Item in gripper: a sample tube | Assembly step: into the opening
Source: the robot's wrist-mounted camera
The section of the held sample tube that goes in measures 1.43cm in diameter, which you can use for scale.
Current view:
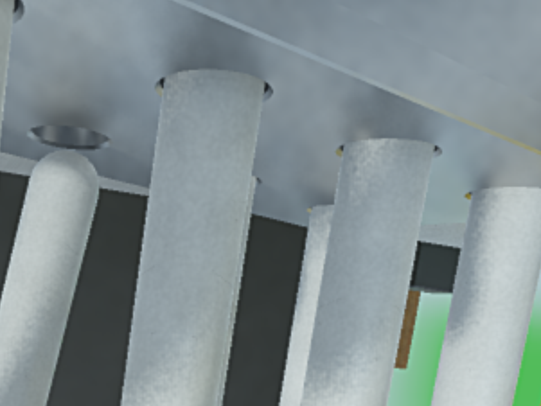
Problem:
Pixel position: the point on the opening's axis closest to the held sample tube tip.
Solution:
(68,147)
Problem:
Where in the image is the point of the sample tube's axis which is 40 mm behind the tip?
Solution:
(25,346)
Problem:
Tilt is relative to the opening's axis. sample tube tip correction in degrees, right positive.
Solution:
-7
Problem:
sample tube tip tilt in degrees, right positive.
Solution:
7
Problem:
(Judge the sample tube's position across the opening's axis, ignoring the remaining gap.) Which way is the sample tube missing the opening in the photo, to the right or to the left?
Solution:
It's missing it to the right.
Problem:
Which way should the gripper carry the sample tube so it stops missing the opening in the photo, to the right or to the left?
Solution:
It should carry it to the left.
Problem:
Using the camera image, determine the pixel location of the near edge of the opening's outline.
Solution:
(70,127)
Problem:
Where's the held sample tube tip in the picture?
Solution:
(72,152)
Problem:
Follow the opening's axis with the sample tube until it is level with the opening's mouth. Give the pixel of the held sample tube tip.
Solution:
(73,144)
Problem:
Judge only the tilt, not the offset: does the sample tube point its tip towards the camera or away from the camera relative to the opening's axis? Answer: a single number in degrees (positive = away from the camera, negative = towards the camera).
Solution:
1
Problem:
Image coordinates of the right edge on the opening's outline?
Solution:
(108,142)
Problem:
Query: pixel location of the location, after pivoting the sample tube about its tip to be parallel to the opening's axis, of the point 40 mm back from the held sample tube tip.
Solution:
(49,350)
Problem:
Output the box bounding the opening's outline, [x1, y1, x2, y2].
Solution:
[30, 126, 108, 149]
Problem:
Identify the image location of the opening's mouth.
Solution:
(69,138)
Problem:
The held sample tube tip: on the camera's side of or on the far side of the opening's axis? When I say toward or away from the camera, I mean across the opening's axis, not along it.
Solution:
Far side
